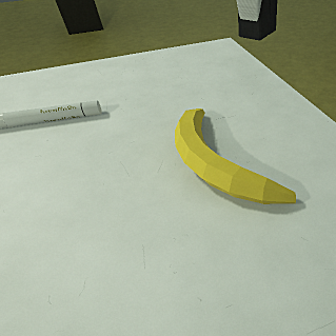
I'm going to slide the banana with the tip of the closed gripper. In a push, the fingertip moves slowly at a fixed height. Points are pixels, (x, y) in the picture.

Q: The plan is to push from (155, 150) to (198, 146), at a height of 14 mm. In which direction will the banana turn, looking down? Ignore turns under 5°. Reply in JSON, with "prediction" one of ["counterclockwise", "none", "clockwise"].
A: {"prediction": "clockwise"}
